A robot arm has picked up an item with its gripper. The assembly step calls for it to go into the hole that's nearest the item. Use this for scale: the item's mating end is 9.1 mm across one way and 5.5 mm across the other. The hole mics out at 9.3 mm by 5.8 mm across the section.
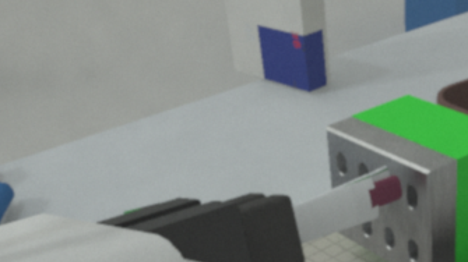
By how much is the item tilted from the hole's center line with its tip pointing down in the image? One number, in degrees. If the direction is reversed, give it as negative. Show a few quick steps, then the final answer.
Tip at (396, 187)
30 mm back along its center line: (331, 211)
If it were straight, that would be at (330, 216)
The difference has a component of 3.9 px up in the image
At about 2.98 px/mm, that's 3.9 / 2.98 = 1.3 mm
Its back end leans asin(1.3 / 30) = 2° that way, so its tip points down in the image
Answer: 2

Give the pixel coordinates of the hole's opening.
(411, 197)

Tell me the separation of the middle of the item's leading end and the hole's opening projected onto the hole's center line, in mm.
4.5

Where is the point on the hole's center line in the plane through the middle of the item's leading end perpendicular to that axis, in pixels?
(402, 201)

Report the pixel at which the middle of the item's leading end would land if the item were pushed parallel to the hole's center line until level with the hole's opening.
(405, 182)
